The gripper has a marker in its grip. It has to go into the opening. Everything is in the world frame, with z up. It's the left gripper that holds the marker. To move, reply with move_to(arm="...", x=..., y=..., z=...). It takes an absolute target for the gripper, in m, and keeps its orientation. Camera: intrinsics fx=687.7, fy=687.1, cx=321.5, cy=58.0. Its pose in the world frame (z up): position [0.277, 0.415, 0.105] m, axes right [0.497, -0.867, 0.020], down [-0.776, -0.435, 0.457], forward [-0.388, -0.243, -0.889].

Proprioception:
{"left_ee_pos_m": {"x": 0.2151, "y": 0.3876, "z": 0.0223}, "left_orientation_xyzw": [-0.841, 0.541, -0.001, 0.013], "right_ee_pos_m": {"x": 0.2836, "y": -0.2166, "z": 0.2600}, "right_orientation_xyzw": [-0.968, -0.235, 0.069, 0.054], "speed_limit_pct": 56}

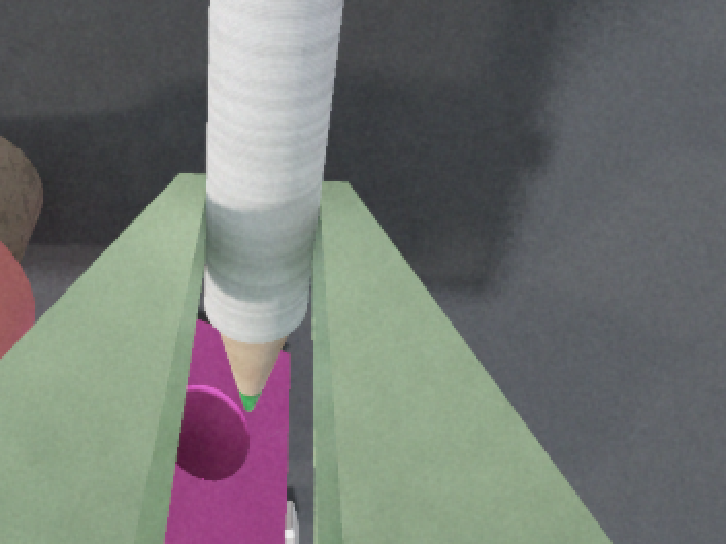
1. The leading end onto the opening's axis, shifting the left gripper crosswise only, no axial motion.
move_to(arm="left", x=0.2151, y=0.3906, z=0.0208)

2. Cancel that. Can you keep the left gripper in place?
move_to(arm="left", x=0.2151, y=0.3876, z=0.0223)
